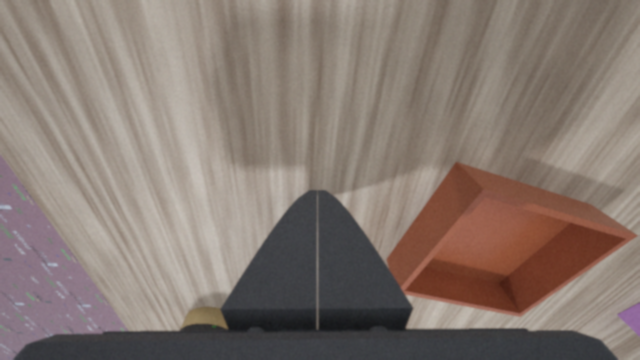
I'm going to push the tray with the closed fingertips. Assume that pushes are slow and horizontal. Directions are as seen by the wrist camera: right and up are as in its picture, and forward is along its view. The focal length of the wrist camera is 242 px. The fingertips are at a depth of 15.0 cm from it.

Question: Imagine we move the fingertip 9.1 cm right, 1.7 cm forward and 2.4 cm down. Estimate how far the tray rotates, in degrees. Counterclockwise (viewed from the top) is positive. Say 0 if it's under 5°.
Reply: 0

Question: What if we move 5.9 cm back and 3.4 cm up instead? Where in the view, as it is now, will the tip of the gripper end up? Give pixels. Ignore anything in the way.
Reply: (315, 116)

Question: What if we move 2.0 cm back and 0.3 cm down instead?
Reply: (316, 204)
